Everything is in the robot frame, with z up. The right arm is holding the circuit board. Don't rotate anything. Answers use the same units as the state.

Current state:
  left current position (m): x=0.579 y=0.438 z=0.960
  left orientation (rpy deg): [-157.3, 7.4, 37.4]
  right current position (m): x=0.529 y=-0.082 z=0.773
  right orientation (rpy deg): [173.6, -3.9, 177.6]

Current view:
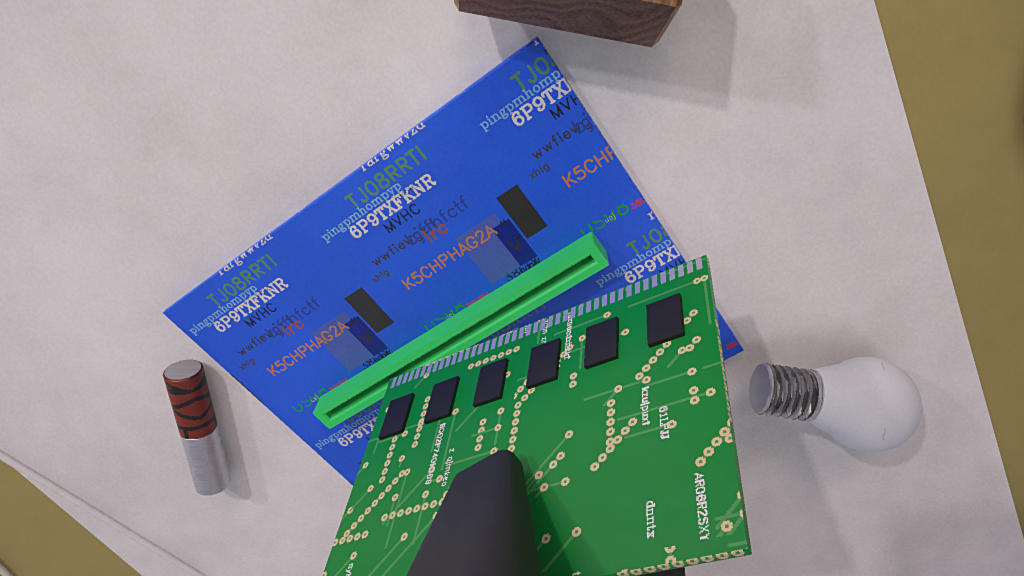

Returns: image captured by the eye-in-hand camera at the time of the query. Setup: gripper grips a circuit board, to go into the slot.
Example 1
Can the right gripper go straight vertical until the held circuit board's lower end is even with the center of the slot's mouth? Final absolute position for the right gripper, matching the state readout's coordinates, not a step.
x=0.529 y=-0.082 z=0.761
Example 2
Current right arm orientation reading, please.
[173.6, -3.9, 177.6]
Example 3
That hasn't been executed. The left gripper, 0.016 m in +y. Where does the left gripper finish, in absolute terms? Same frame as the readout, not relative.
x=0.579 y=0.454 z=0.960
